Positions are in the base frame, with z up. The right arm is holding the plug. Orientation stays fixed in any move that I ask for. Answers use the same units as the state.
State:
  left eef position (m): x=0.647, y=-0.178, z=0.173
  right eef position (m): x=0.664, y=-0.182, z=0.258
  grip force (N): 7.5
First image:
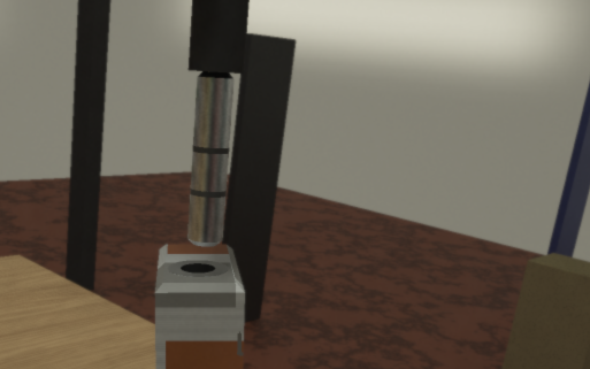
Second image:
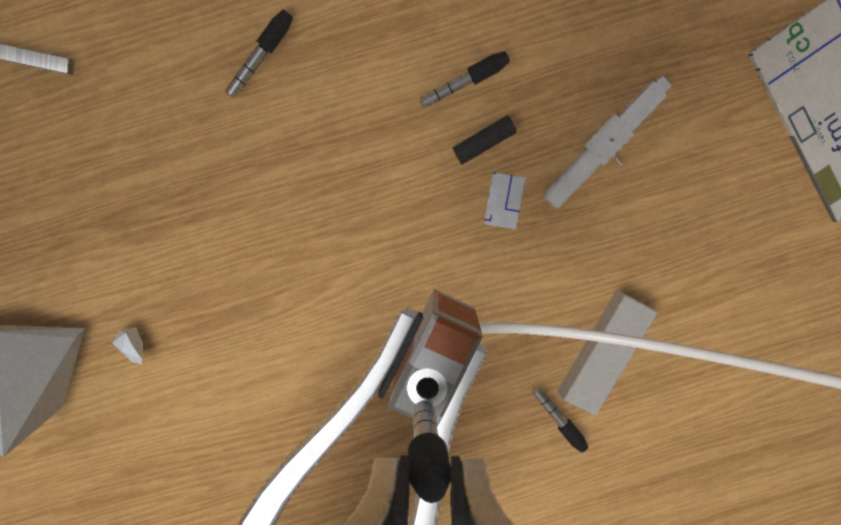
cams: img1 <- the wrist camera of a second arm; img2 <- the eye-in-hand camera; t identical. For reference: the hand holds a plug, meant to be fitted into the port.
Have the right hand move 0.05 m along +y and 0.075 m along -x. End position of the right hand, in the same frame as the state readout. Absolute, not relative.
x=0.589, y=-0.132, z=0.258
